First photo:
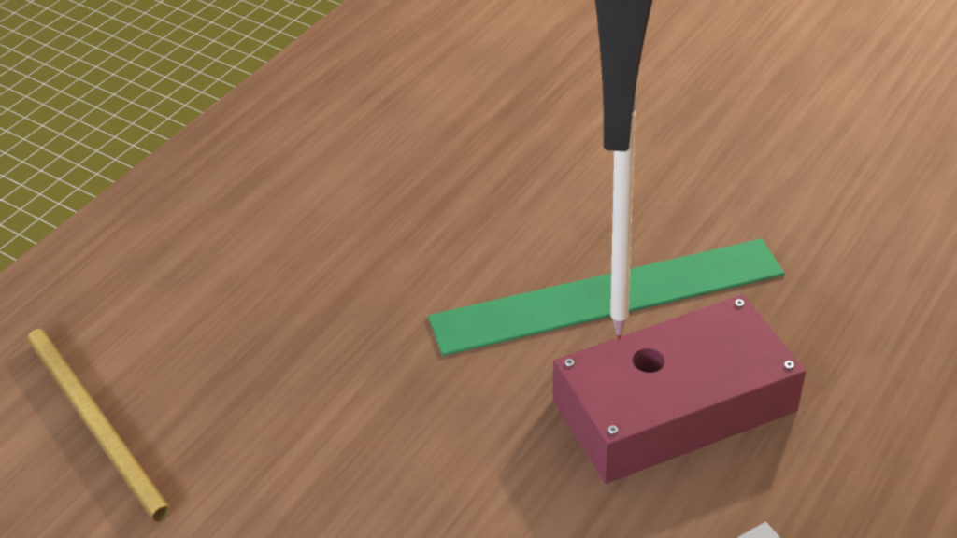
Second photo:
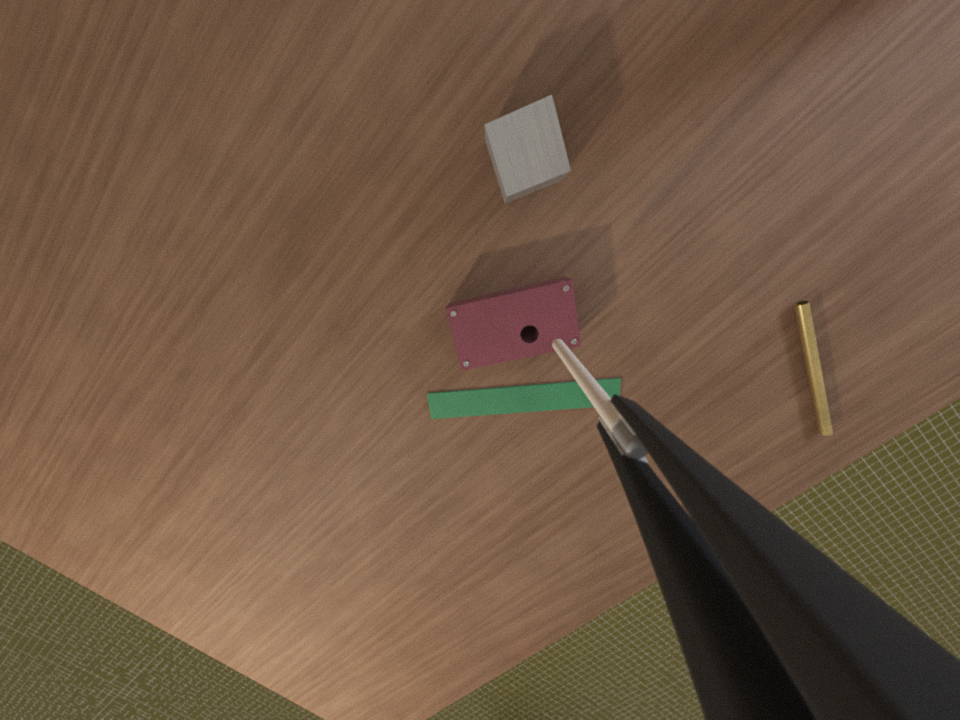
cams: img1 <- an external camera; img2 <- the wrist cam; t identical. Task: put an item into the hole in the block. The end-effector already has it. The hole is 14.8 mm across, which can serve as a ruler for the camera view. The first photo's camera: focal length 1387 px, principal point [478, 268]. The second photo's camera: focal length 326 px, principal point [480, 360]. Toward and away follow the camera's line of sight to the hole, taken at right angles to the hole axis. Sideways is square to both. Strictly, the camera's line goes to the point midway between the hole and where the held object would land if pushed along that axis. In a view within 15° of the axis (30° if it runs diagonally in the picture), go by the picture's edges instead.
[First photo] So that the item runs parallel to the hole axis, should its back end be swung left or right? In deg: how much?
Right, 1.3°

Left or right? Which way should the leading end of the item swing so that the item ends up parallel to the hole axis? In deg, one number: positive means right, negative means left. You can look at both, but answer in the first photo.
-1.3

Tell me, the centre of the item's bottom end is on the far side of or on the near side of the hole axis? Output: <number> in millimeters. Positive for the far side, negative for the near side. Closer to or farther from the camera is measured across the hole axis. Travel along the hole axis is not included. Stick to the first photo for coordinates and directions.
-6.8

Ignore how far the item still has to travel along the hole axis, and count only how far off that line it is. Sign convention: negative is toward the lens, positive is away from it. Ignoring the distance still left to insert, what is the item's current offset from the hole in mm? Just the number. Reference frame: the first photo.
-6.8
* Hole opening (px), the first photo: [648, 360]
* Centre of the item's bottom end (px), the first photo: [618, 339]
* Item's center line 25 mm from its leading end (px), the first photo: [619, 300]
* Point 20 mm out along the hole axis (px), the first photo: [651, 330]
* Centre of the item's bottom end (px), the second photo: [553, 338]
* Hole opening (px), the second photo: [529, 334]
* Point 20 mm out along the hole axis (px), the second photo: [532, 340]
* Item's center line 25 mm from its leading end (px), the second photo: [560, 348]
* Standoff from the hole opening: 19.5 mm
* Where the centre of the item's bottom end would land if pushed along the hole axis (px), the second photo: [549, 331]
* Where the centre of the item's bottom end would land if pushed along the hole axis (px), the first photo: [616, 369]

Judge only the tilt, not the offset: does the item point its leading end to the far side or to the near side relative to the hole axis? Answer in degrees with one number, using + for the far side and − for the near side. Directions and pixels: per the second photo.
-0.9

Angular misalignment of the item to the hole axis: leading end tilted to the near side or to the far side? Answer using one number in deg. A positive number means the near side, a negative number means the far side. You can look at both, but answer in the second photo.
0.9
